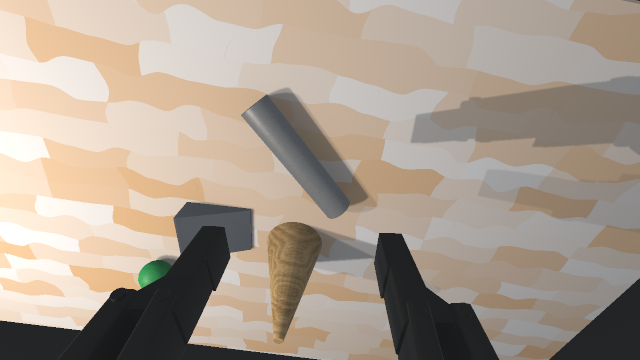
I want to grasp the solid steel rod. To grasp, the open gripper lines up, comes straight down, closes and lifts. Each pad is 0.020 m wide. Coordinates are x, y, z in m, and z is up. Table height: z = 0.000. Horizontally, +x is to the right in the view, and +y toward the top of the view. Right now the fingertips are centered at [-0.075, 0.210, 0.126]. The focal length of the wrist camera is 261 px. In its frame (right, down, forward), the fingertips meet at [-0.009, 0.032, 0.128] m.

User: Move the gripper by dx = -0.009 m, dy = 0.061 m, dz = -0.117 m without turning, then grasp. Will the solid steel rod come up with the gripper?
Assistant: No.
